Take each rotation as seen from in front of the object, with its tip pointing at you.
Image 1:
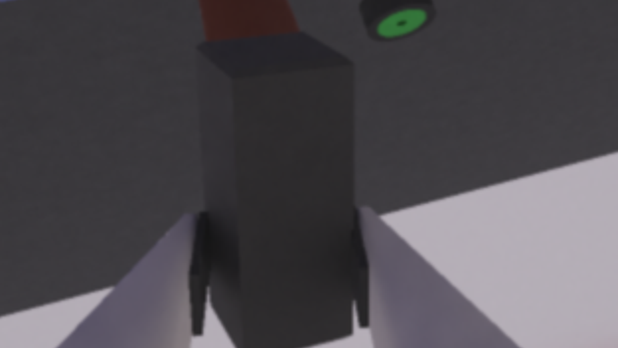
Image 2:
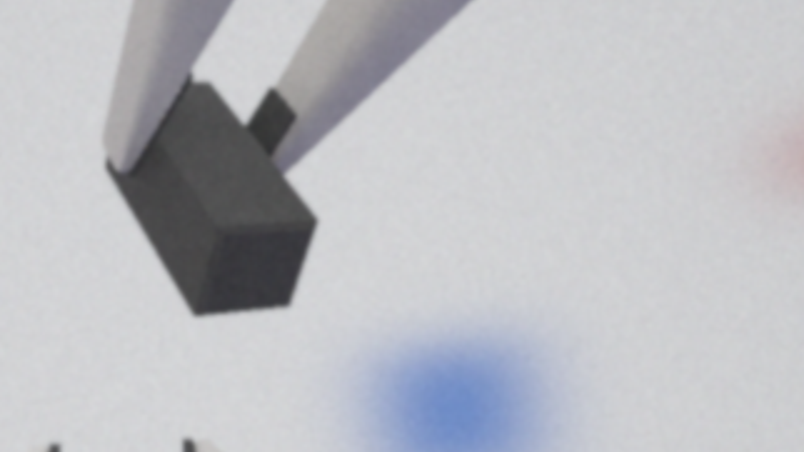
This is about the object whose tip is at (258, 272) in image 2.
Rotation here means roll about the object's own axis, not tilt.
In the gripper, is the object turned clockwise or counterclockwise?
counterclockwise
